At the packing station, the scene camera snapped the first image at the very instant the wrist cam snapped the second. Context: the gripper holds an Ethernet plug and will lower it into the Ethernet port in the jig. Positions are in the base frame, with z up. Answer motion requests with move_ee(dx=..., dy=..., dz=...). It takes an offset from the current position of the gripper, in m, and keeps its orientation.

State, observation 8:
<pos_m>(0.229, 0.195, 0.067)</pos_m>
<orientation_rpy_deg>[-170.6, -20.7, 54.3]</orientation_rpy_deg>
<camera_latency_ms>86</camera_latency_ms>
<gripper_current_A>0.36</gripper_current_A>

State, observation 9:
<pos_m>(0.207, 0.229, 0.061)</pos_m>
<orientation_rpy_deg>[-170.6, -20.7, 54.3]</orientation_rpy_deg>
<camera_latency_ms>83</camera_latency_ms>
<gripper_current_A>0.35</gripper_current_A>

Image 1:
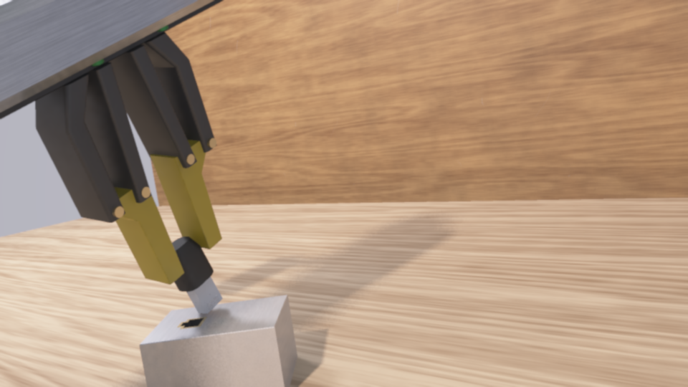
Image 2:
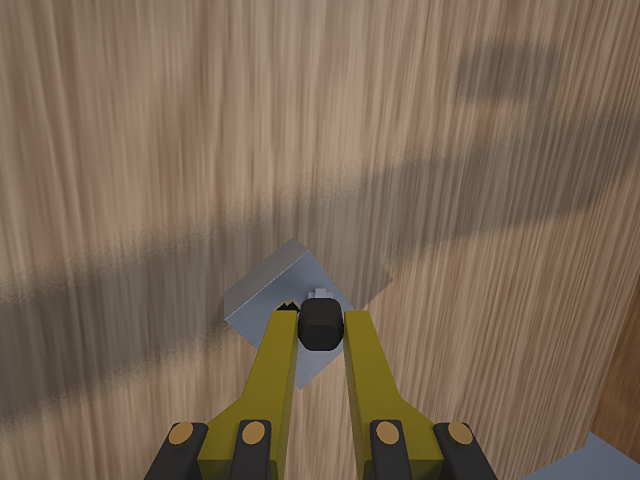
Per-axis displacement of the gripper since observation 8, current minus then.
(-0.022, 0.034, -0.006)
